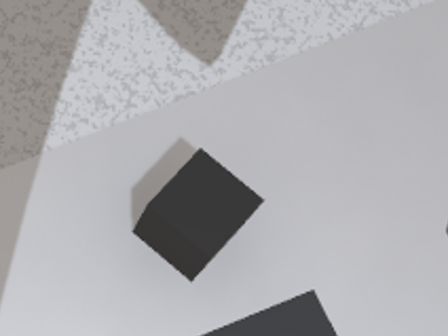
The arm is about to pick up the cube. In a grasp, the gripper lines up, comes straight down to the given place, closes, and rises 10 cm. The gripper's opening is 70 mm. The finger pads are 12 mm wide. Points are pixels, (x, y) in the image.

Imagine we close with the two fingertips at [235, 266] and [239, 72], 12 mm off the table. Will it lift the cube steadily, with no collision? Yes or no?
No
